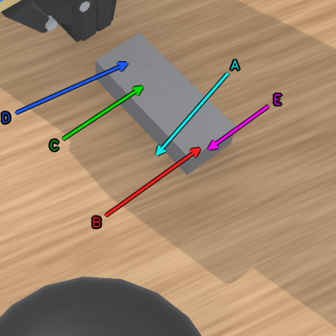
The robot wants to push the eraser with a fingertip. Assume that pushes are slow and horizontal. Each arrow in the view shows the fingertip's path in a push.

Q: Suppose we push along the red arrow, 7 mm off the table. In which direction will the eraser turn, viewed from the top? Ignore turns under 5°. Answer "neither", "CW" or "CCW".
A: CCW
